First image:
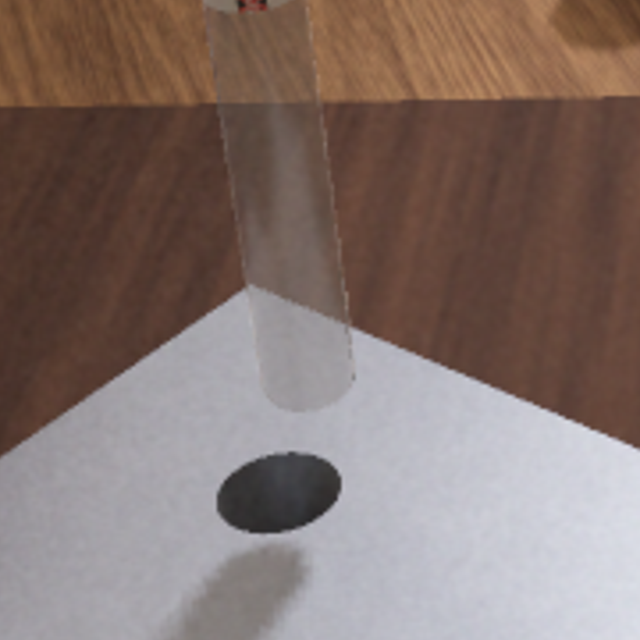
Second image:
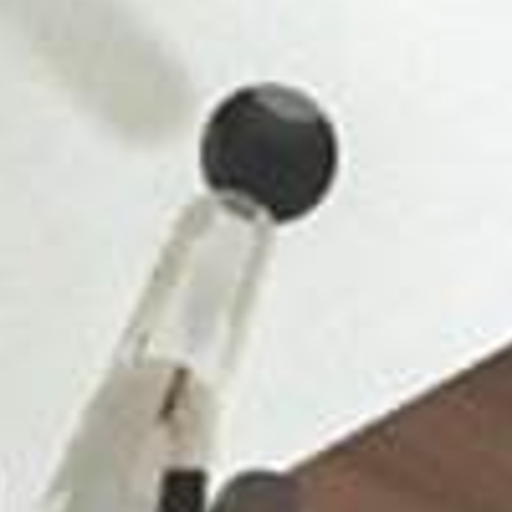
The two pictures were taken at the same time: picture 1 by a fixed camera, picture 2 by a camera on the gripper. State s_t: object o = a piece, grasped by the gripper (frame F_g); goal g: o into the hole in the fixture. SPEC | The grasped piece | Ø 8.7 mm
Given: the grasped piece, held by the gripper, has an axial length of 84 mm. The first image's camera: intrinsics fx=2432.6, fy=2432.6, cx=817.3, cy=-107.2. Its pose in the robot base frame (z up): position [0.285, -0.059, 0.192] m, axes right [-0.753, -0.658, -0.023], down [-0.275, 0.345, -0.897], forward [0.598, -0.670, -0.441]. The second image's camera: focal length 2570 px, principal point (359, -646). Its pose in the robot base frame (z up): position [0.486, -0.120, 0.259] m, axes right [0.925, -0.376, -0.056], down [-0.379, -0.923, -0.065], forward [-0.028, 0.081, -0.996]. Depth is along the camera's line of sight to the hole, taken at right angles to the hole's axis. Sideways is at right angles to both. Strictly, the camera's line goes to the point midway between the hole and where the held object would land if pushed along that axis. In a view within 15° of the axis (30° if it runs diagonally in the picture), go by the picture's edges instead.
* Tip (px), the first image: (309, 385)
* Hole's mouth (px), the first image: (279, 492)
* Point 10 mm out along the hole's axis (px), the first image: (266, 408)
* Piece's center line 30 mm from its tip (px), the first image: (270, 108)
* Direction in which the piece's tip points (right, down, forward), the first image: [0.02, 0.90, 0.44]
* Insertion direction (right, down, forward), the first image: [0.02, 0.90, 0.44]
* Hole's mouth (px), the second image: (268, 154)
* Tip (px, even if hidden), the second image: (225, 242)
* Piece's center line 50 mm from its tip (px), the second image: (135, 476)
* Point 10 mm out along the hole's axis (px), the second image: (257, 184)
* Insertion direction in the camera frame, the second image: [0.06, 0.06, 1.00]
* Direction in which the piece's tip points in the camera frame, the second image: [0.06, 0.06, 1.00]
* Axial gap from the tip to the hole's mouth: 12.8 mm
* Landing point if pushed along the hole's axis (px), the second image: (241, 200)
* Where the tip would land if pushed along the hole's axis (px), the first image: (325, 493)

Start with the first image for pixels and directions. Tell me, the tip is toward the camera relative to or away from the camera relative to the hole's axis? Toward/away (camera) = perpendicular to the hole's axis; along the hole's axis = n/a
Toward

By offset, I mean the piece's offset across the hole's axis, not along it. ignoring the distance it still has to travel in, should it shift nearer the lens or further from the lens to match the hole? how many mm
further from the lens, 1.5 mm

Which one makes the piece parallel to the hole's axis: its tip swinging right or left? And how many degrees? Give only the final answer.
0°

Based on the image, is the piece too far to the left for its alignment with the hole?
No

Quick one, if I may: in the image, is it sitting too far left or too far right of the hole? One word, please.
right
